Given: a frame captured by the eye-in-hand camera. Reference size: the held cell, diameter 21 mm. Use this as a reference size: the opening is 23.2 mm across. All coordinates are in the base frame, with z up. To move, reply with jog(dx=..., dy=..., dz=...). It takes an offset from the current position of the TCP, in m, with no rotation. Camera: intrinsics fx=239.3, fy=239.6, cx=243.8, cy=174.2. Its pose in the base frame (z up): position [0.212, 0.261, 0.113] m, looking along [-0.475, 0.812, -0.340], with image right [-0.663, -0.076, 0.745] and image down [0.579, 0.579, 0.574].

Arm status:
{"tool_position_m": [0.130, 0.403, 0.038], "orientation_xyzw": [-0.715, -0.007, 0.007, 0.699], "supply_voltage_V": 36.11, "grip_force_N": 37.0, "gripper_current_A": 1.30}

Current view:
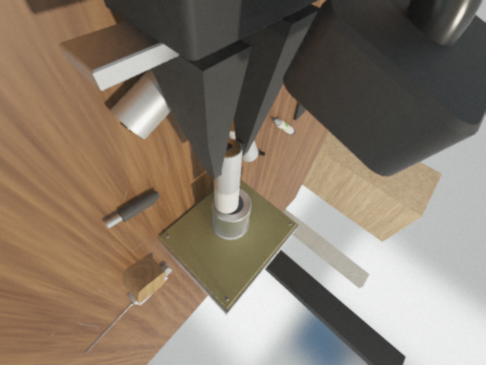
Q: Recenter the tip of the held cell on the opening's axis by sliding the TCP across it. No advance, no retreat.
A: jog(dx=-0.004, dy=0.000, dz=0.002)

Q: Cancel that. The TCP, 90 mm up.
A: jog(dx=0.000, dy=0.000, dz=0.090)
